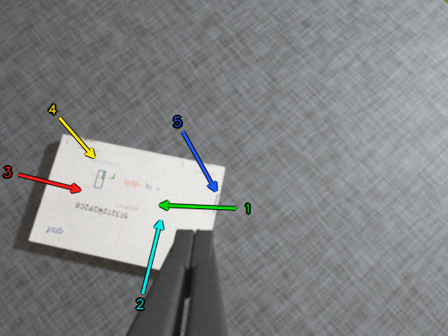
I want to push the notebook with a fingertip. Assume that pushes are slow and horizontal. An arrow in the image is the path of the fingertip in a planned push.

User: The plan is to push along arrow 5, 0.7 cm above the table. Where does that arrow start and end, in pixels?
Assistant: From [183, 132] to [215, 190]

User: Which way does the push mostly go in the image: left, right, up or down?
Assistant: down

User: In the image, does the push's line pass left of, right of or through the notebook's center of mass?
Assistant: Right of it

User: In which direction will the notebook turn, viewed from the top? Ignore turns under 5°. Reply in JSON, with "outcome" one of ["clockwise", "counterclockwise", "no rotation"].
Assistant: {"outcome": "clockwise"}
